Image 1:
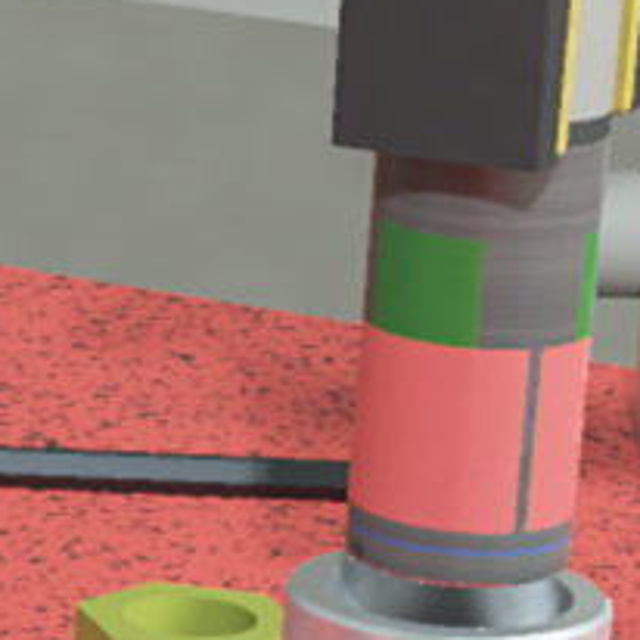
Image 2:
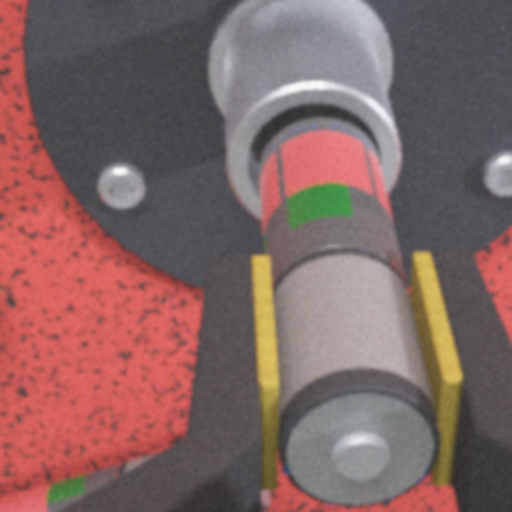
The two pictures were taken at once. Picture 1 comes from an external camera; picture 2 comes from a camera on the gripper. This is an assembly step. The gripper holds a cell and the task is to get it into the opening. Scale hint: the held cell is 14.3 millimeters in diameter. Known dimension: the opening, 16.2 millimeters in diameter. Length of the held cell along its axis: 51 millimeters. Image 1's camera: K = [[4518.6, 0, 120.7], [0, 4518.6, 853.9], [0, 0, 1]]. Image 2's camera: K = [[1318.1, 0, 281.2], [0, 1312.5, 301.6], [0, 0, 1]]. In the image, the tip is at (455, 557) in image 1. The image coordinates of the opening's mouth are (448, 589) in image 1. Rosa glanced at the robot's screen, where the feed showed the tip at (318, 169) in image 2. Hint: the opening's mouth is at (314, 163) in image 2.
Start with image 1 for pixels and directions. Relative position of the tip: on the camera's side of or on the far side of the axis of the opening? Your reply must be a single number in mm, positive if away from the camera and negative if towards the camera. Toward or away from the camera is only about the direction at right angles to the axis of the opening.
-0.5

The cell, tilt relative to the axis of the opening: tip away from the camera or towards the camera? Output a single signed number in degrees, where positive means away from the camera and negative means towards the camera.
0.0
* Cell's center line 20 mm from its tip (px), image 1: (482, 248)
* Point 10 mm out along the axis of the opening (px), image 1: (461, 438)
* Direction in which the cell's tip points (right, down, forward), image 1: [-0.06, 0.94, 0.35]
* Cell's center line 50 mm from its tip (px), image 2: (360, 451)
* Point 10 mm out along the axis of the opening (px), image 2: (320, 206)
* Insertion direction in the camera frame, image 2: [-0.05, -0.58, 0.81]
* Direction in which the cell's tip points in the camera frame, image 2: [-0.05, -0.58, 0.81]
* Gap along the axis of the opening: 2.3 mm
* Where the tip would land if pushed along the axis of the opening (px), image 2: (317, 160)
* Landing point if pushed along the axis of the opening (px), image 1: (452, 592)
